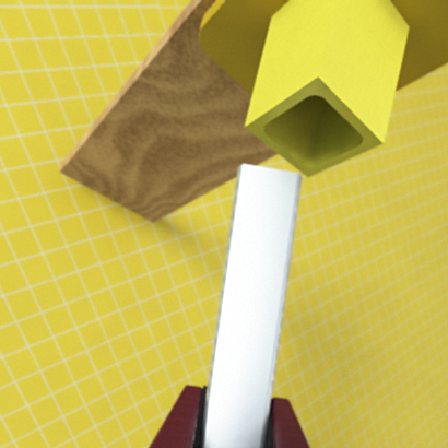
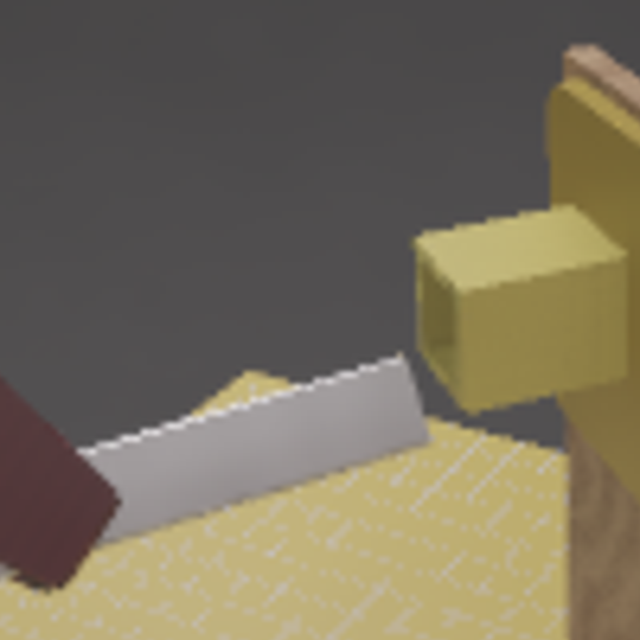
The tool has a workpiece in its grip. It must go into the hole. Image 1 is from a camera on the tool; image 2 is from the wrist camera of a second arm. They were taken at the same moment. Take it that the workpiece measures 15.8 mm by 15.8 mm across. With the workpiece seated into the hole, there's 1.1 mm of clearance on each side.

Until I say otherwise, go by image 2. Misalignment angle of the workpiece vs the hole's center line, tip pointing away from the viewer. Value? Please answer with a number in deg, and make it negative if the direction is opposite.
6
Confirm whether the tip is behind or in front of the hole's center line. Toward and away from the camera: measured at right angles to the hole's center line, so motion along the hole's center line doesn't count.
behind
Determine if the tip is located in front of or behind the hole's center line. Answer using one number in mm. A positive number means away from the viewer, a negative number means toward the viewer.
6.6
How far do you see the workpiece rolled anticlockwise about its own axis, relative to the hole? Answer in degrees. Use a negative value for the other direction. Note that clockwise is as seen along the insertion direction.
34
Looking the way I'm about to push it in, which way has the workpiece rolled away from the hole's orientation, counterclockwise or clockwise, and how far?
Counterclockwise, 34°.
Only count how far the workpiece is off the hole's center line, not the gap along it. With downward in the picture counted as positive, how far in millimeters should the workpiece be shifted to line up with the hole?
-12.2 mm
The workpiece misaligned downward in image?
Yes
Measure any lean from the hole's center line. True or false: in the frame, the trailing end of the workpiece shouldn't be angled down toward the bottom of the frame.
True
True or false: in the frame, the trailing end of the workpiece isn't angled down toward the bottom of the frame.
False
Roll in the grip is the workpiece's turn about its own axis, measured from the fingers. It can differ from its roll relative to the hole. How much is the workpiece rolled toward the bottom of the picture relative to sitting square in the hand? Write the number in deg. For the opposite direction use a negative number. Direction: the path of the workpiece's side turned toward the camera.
1
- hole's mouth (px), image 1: [312, 135]
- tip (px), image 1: [266, 184]
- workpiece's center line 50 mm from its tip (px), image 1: [239, 376]
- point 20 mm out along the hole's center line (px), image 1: [293, 215]
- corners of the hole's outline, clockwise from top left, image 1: [258, 128], [316, 90], [368, 141], [308, 169]
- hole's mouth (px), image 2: [439, 324]
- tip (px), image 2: [404, 405]
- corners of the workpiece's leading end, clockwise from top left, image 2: [376, 368], [405, 355], [433, 444], [402, 453]
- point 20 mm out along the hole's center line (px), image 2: [326, 348]
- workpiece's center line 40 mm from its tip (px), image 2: [186, 471]
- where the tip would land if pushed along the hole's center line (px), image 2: [444, 396]
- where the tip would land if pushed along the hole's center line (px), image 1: [272, 158]
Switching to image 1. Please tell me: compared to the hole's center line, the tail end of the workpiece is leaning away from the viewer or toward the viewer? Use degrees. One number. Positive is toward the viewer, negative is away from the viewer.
-5
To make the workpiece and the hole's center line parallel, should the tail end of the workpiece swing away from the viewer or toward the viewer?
toward
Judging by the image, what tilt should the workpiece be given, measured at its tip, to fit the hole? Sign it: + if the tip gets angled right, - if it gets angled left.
5°
